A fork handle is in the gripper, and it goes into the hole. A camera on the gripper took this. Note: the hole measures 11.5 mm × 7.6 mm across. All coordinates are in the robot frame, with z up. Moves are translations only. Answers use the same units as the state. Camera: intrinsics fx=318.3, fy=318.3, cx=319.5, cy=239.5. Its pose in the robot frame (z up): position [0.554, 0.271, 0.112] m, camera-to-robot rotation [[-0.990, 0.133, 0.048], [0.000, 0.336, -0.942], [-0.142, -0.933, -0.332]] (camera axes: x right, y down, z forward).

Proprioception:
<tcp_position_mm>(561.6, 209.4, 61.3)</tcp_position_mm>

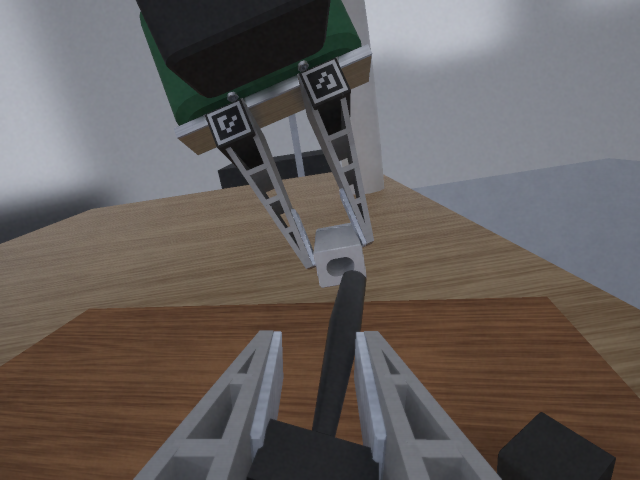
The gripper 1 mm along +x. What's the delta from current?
(1.0, 0.0, 0.0)

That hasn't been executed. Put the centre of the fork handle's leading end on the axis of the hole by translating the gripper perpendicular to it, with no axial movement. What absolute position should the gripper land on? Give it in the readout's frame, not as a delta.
(566.6, 209.4, 61.2)
